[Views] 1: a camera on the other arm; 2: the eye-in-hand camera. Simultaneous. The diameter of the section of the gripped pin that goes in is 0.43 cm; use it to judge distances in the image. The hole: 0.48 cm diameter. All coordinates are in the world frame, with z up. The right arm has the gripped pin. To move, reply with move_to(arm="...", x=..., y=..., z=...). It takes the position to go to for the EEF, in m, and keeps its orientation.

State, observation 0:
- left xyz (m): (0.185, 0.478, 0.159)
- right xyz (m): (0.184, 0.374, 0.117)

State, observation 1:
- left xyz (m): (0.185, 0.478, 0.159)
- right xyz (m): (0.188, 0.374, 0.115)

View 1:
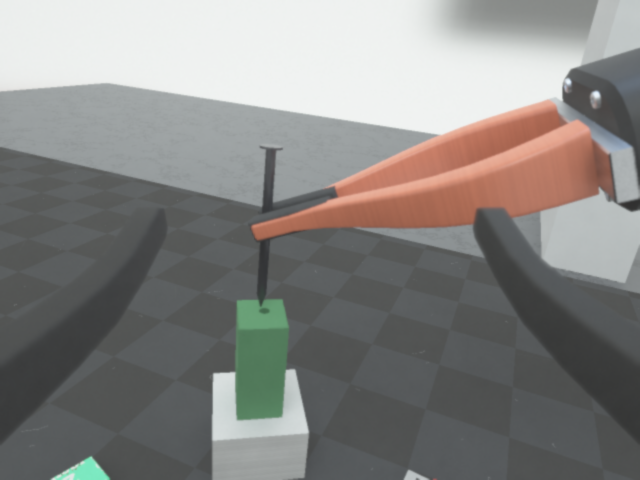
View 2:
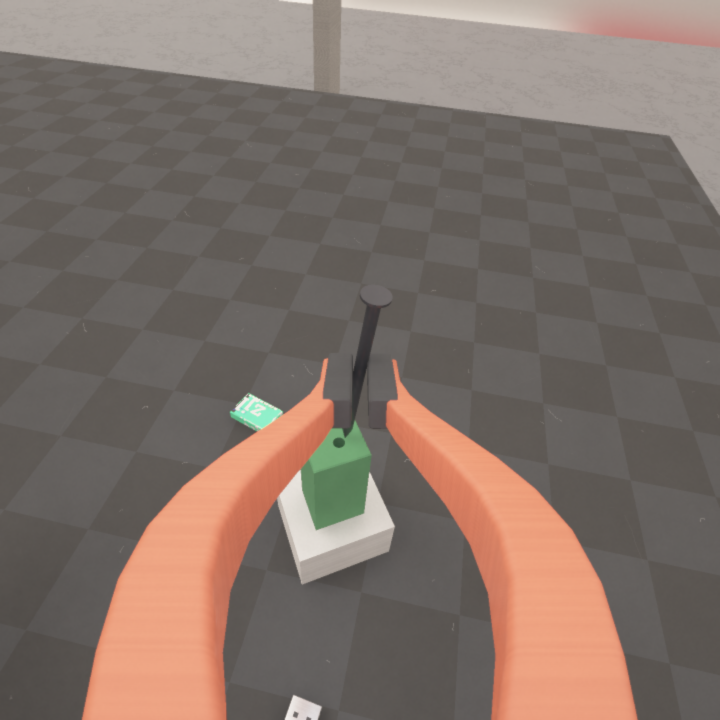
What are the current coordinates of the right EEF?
(0.188, 0.374, 0.115)
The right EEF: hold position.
move_to(arm="right", x=0.188, y=0.374, z=0.115)
